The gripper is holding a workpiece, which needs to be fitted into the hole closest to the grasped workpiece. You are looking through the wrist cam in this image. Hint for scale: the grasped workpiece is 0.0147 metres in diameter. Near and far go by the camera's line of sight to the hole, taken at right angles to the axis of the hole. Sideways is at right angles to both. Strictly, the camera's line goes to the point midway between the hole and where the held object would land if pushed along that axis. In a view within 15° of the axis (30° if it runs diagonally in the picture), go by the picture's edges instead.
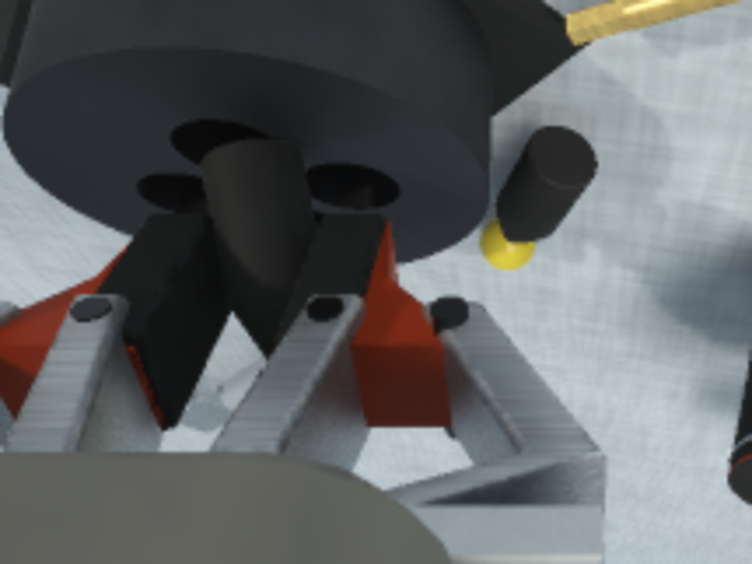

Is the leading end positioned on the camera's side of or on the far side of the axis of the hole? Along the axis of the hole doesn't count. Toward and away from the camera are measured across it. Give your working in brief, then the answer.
Leading end at [251, 157], hole at [228, 149]
Gap along the axis ≈ 2.2 mm
Pushed straight in, it lands at [253, 145]
Its miss has a component of 8.5 px towards the camera
Scale that way ≈ 3.11 px/mm
Offset = 8.5 / 3.11 = 2.7 mm
=> Camera's side
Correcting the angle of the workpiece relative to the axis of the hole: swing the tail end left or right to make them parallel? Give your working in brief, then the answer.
Leading end at [251, 157]
20 mm back along its center line: [276, 281]
If it were straight, that would be at [233, 279]
The difference has a component of 43.4 px right
At about 7.25 px/mm, that's 43.4 / 7.25 = 6.0 mm
Its tail end leans asin(6.0 / 20) = 17° that way, so its leading end points left
=> Left
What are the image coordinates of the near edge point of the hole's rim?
[232, 122]
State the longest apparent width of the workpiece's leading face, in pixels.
94 px
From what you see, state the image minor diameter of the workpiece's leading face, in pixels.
36 px
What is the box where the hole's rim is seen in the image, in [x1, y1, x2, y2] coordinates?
[170, 119, 285, 175]
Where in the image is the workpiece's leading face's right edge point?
[296, 154]
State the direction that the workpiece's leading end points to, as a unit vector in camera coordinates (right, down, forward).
[-0.25, -0.95, 0.19]
